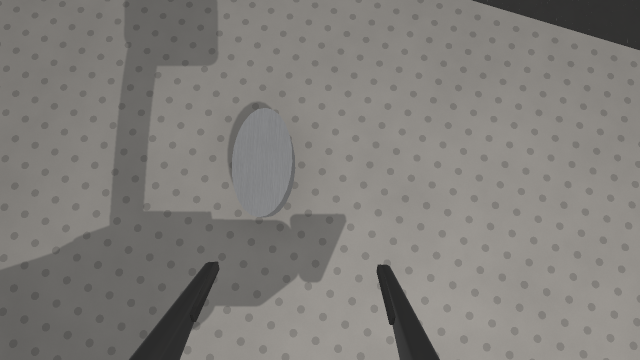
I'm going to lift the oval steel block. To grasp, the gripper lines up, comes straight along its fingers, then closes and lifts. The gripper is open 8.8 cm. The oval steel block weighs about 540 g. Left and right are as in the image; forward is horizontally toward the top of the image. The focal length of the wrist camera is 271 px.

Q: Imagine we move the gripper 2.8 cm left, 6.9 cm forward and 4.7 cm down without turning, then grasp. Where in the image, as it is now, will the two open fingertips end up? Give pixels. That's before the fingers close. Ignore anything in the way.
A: [208, 160] and [323, 163]

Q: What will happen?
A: It's held firmly, and lifts cleanly.

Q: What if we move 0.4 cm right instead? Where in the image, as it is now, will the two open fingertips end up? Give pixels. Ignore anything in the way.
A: [226, 265] and [384, 267]

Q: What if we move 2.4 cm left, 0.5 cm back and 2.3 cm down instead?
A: [194, 266] and [332, 269]
